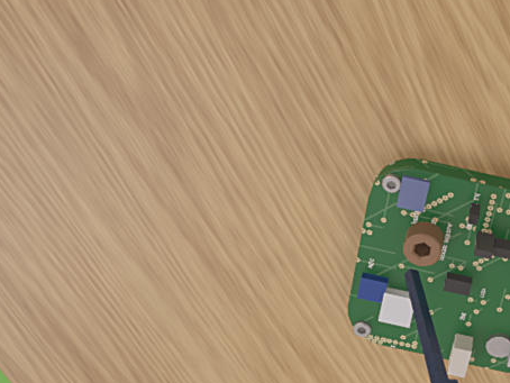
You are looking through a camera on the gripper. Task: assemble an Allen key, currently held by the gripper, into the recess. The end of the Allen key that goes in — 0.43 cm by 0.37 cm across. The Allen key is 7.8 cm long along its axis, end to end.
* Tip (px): [411, 275]
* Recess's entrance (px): [422, 251]
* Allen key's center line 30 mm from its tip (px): [430, 346]
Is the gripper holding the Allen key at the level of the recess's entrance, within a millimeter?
No
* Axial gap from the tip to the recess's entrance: 11 mm
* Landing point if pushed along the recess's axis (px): [417, 249]
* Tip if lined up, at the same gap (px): [416, 276]
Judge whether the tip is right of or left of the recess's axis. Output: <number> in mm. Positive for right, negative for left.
-1
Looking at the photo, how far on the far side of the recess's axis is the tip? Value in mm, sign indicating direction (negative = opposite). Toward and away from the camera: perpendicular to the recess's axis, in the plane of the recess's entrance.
0
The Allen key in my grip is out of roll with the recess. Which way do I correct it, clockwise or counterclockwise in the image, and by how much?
Clockwise, by 21.5°.
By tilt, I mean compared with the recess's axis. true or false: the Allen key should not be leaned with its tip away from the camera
true
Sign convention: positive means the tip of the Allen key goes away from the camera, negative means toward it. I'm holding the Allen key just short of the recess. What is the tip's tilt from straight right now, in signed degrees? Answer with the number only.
9.1
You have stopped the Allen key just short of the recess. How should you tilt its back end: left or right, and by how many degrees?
Left, 14.3°
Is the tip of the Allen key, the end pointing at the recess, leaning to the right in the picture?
No
